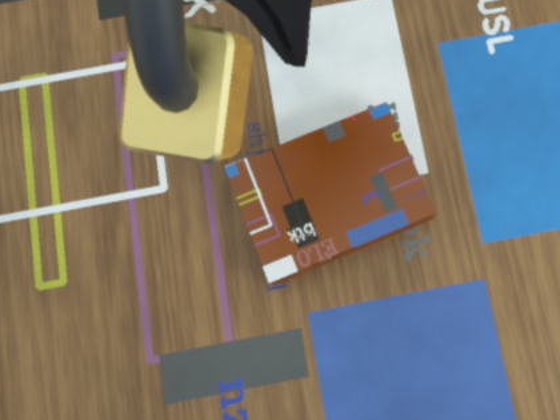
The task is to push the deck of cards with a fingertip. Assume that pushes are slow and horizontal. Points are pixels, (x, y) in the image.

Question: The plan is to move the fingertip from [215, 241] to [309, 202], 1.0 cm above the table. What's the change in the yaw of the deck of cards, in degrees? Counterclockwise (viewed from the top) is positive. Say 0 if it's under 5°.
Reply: 0
